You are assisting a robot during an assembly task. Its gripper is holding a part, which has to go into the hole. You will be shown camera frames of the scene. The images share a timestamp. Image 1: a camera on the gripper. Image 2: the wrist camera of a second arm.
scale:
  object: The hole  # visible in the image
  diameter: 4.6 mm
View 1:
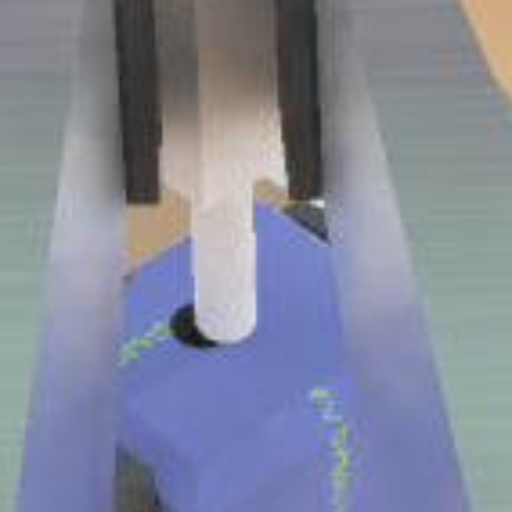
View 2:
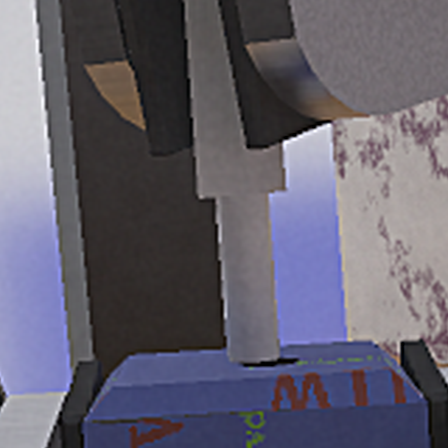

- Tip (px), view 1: (226, 322)
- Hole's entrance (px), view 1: (203, 324)
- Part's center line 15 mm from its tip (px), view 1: (218, 142)
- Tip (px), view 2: (254, 359)
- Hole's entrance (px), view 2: (269, 362)
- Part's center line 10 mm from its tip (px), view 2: (244, 228)
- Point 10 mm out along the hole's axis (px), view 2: (260, 230)
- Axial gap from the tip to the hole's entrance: 0.2 mm
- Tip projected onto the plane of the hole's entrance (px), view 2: (254, 361)
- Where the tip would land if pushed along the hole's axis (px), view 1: (226, 324)
